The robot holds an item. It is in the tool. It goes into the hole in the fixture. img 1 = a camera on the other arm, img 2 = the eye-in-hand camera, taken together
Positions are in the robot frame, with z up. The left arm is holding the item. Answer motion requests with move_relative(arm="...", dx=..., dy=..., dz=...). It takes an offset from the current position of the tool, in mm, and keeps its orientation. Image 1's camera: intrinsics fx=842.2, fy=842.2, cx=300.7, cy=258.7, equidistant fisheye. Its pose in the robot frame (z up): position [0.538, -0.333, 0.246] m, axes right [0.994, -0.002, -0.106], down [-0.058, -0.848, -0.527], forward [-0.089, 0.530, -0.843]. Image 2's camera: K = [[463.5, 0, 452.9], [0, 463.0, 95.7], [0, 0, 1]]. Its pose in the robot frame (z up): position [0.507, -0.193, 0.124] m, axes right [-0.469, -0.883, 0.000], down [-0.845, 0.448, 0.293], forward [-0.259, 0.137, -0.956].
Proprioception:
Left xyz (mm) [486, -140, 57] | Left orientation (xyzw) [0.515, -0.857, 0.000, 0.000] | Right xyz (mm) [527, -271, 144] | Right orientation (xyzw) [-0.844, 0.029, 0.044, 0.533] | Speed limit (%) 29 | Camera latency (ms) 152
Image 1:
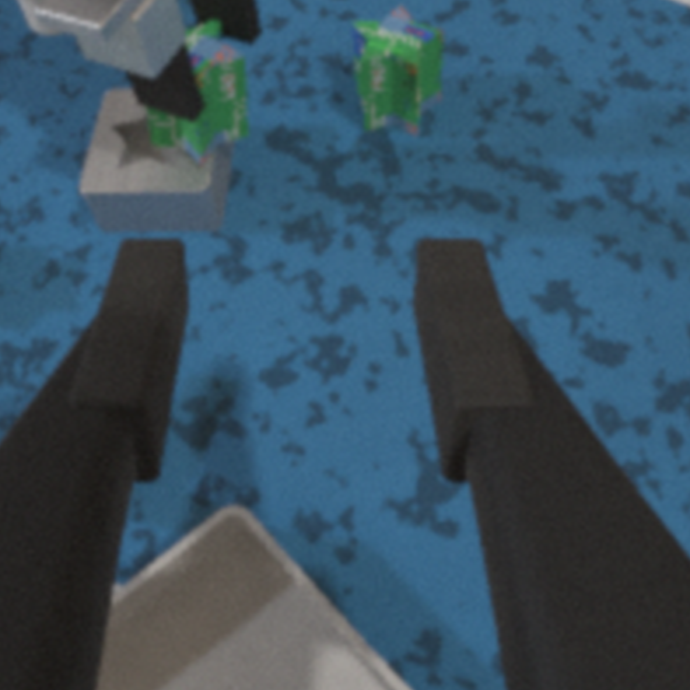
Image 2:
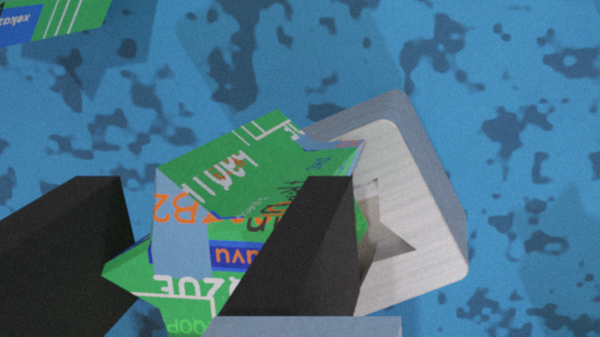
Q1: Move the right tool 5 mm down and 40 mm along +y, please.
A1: move_relative(arm="right", dx=0, dy=40, dz=-5)
